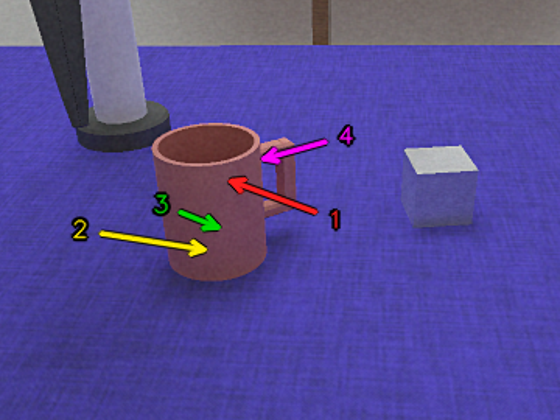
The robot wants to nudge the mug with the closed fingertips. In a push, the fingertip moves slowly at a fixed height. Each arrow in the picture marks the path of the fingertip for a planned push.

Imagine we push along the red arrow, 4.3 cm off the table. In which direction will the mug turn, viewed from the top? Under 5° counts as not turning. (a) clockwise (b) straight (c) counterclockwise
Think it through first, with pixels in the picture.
The push goes from (315, 211) to (231, 181).
In the picture, it goes mostly left.
The center of mass is at (221, 205). Projected to the push's height, it's at (220, 195).
The push's line passes above the center of mass.
Pushing left, above the center of mass, turns it counterclockwise.
Answer: c
